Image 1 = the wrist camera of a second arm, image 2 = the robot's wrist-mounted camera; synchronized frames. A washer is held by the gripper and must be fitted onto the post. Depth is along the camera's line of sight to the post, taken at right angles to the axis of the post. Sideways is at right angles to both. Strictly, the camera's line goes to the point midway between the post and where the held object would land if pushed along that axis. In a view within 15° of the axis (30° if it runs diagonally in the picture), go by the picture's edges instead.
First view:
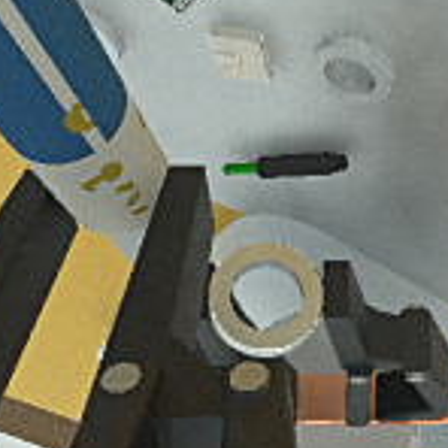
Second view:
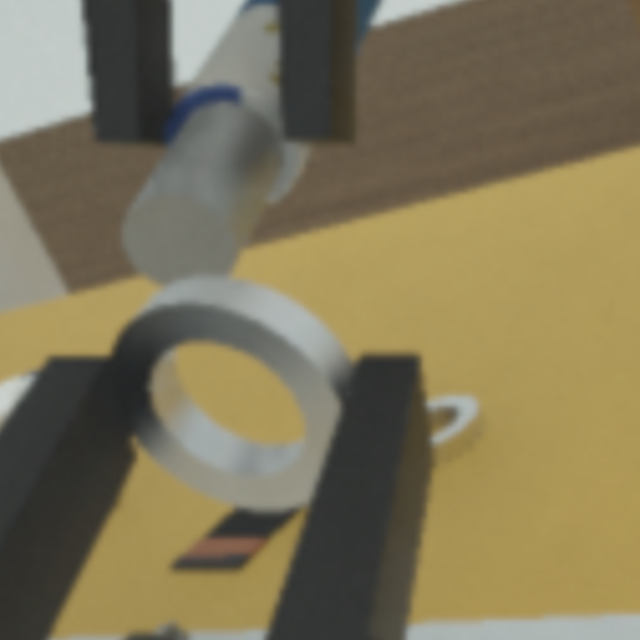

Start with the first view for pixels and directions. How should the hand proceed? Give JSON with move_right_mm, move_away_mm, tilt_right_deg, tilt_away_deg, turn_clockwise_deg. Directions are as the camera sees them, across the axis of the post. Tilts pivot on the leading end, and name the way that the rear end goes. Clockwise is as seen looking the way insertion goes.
{"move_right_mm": -12.7, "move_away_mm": 10.1, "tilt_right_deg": 10, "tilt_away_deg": -7, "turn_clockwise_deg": 0}
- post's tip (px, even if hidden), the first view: (158, 239)
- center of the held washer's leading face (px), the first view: (267, 294)
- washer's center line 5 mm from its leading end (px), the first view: (265, 301)
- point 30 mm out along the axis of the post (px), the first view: (193, 288)
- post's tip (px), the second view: (179, 244)
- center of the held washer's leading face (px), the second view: (250, 381)
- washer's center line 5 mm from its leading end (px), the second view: (227, 411)
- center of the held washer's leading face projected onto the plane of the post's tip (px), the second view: (315, 231)
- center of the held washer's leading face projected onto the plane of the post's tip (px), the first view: (243, 246)

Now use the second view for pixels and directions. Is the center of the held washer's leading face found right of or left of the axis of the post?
right

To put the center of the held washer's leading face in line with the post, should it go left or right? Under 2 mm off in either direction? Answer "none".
left

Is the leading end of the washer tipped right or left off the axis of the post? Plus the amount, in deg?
right, 10°

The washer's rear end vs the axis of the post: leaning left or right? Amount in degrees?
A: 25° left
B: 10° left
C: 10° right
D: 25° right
B
